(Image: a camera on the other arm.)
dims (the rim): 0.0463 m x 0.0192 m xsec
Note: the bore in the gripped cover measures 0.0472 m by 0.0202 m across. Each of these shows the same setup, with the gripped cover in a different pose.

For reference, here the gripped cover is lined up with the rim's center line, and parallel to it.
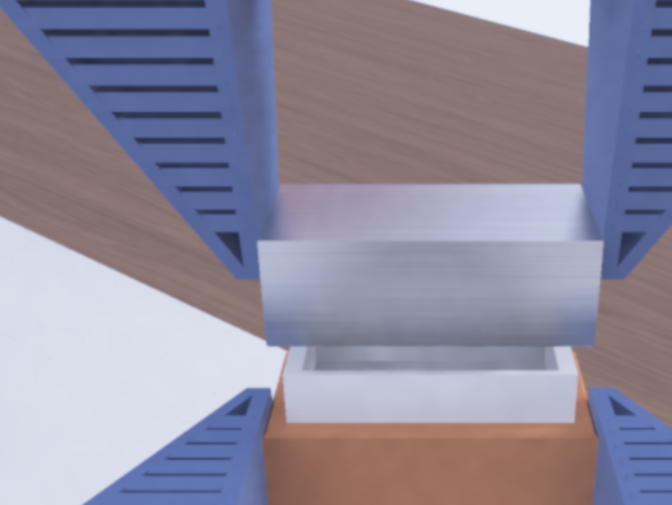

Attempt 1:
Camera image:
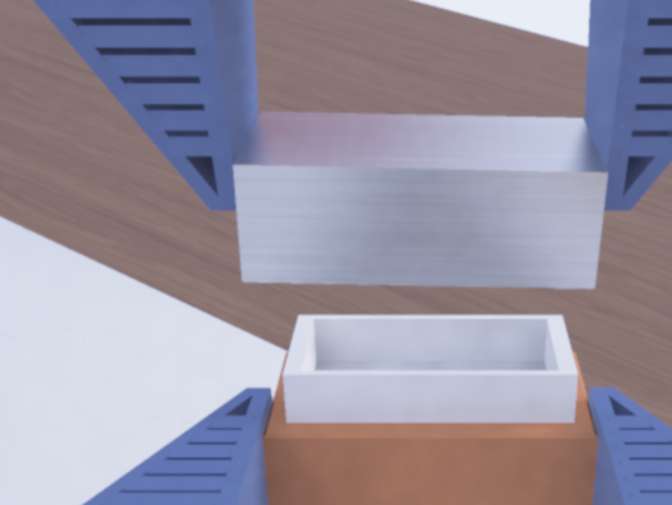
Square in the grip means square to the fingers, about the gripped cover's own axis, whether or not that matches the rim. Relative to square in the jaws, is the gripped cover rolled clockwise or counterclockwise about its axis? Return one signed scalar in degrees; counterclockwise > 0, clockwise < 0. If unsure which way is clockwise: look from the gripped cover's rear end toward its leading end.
0.0
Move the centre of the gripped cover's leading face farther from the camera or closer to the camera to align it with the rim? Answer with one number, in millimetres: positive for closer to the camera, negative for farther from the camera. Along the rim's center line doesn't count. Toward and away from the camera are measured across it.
-4.8

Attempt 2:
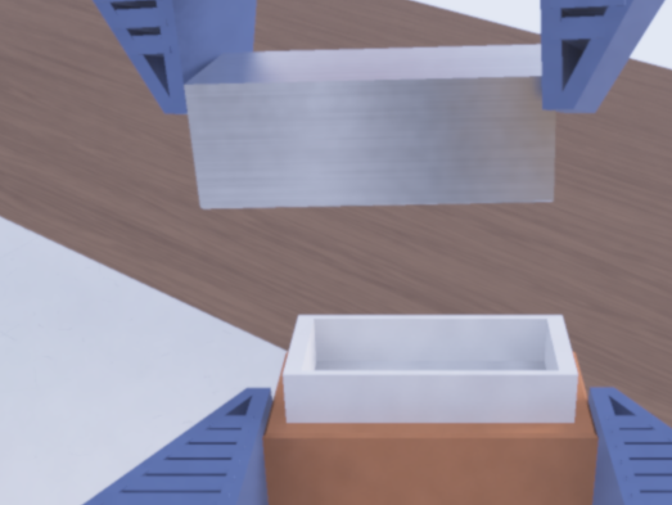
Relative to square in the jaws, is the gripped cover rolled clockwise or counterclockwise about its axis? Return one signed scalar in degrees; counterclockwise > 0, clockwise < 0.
16.7
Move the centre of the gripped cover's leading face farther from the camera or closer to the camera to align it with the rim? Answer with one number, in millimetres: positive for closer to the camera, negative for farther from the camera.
-0.4
